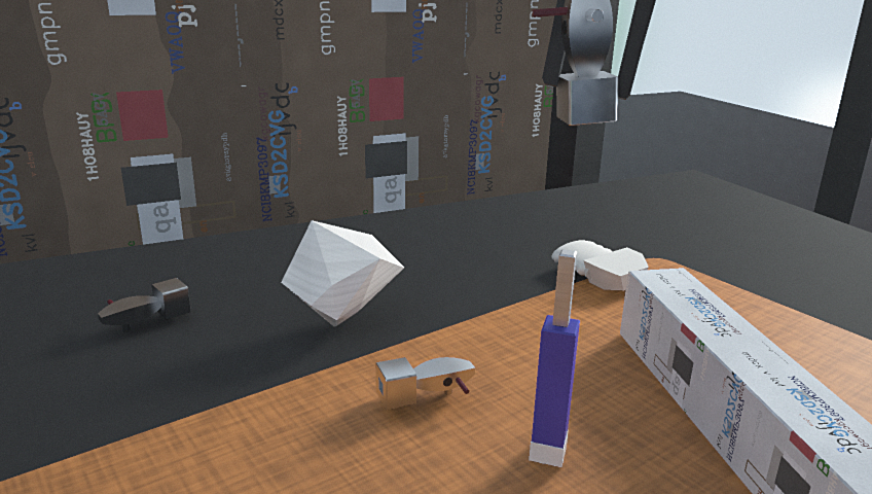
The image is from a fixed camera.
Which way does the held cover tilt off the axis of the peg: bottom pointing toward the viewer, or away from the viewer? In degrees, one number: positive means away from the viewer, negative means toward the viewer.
0
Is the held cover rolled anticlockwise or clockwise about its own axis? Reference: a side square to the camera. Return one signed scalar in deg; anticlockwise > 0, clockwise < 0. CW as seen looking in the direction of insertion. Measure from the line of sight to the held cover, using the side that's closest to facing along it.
17
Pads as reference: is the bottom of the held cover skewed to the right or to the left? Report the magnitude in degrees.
right, 12°
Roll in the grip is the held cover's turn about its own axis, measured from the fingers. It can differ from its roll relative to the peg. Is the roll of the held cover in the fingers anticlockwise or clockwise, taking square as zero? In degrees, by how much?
anticlockwise, 23°
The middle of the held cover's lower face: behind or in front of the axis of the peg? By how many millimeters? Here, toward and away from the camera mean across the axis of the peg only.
in front, 4 mm
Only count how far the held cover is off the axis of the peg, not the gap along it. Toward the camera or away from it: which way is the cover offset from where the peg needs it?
Toward
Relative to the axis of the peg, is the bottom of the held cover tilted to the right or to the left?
right
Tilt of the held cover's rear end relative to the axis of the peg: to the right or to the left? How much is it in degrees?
left, 5°
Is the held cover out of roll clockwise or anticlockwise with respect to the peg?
anticlockwise
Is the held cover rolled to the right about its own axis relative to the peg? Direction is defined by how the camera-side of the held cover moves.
yes
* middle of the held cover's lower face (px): [586, 119]
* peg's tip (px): [568, 252]
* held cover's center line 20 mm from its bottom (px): [586, 48]
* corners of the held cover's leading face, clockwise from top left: [555, 116], [601, 112], [618, 121], [569, 126]
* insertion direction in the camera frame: [-0.02, 0.92, 0.38]
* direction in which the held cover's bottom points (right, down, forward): [0.07, 0.93, 0.36]
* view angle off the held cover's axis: 79°
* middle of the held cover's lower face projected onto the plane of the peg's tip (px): [571, 257]
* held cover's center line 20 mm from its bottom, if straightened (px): [593, 48]
